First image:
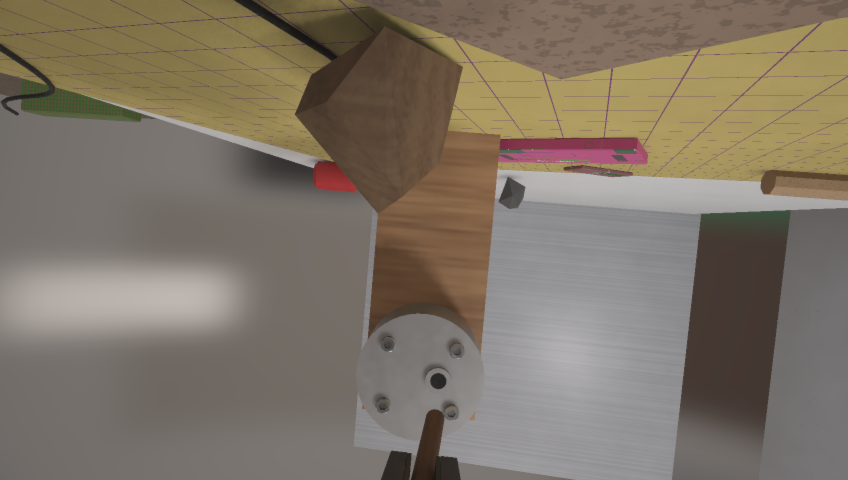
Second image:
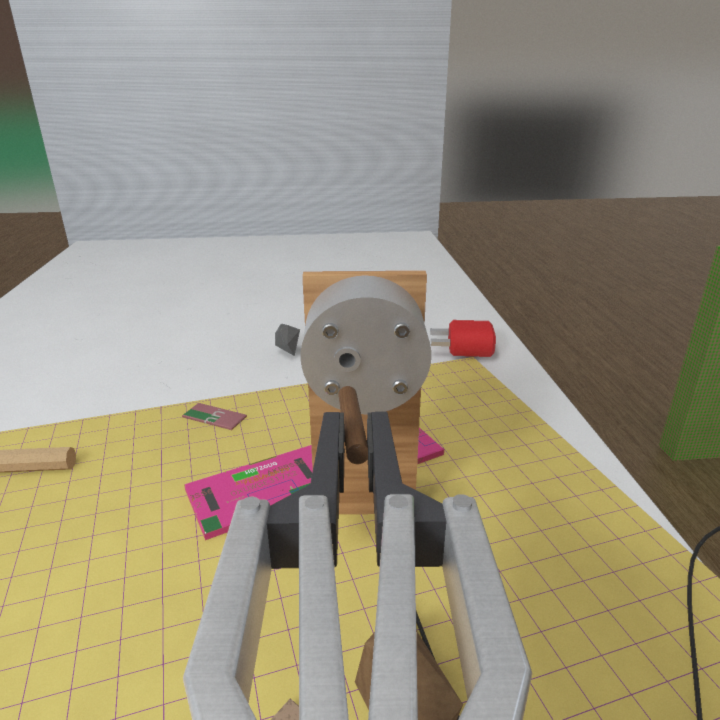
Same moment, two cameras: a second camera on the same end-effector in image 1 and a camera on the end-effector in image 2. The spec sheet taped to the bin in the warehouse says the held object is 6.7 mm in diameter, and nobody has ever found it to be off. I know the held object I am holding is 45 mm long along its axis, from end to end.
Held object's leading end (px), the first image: [435, 417]
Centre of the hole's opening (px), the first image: [438, 381]
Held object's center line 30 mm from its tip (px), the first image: [424, 471]
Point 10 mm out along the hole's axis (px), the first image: [437, 389]
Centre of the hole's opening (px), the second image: [347, 360]
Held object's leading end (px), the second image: [347, 394]
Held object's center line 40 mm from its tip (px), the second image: [356, 446]
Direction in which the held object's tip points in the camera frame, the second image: [-0.09, -0.33, 0.94]
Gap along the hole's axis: 32.0 mm
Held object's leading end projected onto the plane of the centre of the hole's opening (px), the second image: [348, 355]
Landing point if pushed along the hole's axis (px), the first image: [436, 386]
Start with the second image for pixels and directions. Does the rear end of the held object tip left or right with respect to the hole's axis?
Right
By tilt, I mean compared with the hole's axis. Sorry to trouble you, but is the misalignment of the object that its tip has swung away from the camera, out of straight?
Yes
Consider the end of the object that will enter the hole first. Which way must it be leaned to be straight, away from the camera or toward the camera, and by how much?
Toward the camera, 7.6°
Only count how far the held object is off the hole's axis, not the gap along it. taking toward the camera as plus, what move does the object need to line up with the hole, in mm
-2.4 mm
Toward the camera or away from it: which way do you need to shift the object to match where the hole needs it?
Away
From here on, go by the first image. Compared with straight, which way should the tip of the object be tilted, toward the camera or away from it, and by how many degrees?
Away from the camera, 7.3°
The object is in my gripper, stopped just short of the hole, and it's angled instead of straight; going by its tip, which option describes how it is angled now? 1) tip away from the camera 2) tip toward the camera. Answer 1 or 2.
2
